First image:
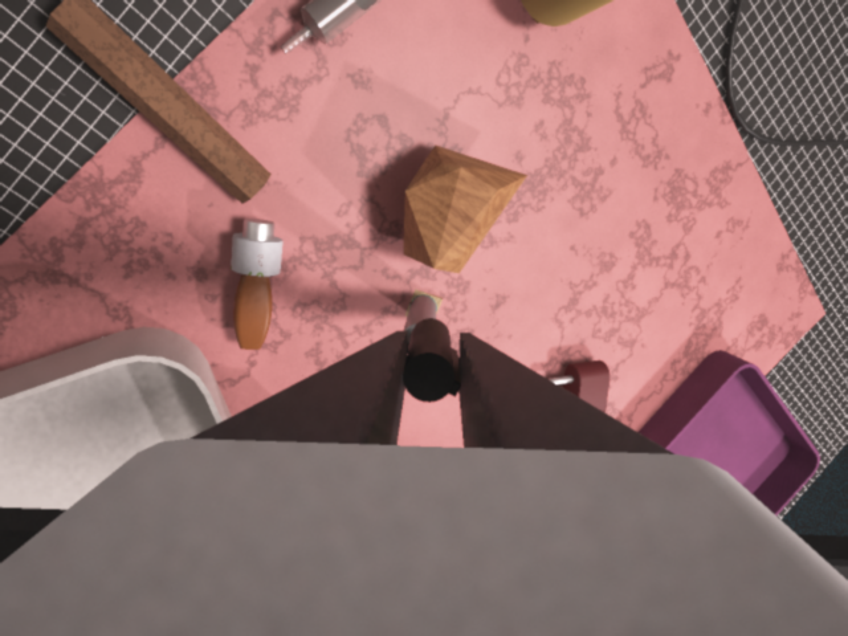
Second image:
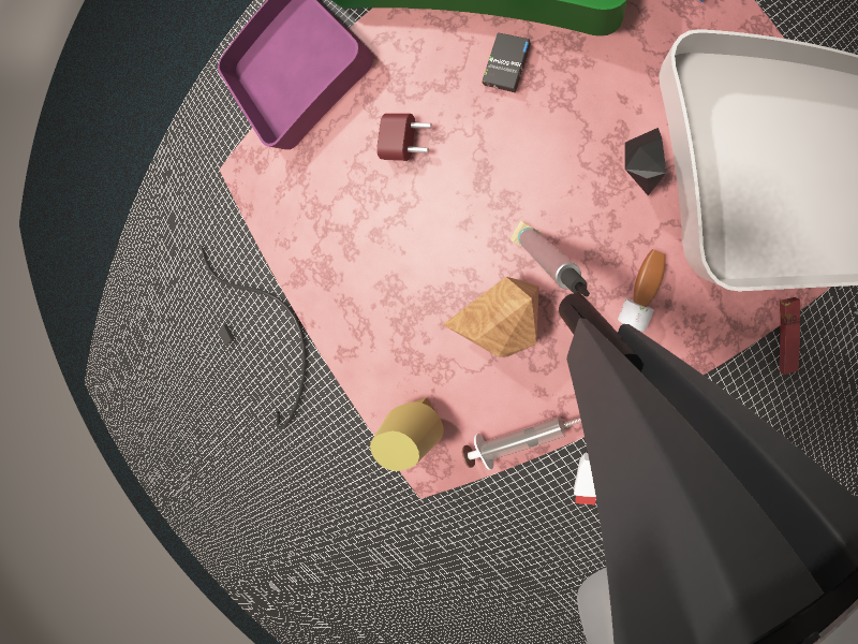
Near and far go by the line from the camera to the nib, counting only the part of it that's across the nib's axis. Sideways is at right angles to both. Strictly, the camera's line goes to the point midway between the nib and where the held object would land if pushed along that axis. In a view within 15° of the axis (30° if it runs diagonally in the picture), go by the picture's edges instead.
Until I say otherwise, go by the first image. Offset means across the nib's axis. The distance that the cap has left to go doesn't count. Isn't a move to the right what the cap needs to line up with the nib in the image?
No

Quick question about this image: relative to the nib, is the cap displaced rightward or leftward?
It's displaced rightward.

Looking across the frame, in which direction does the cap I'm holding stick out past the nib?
To the right.

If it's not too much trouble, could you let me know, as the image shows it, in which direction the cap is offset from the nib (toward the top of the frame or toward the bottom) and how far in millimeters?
Toward the top of the frame, 7.0 mm

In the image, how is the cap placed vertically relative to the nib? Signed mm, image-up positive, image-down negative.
+7.0 mm
